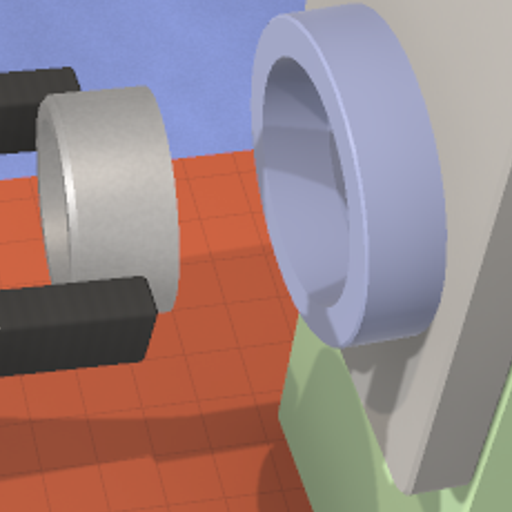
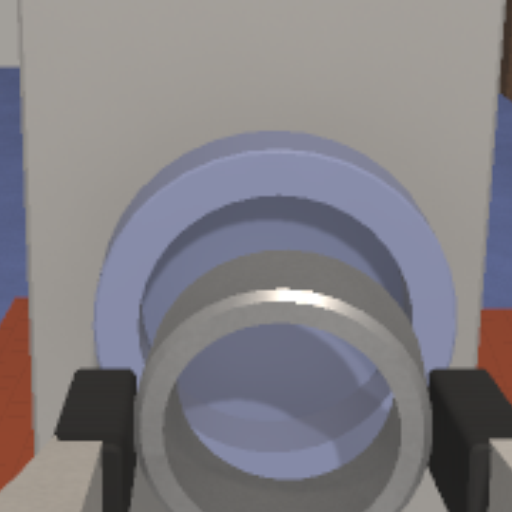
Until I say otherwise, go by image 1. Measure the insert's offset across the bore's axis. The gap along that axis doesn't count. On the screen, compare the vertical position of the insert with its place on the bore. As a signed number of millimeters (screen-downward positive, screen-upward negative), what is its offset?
-1.1 mm
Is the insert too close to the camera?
Yes.
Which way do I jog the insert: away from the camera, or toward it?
away
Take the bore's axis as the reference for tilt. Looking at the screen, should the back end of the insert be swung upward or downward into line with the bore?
downward
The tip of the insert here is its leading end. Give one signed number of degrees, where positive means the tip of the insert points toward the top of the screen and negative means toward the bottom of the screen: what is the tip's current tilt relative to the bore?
-4
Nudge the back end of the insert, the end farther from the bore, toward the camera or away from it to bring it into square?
Toward the camera
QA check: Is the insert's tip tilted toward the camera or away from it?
The tip is tilted 3° toward the camera.
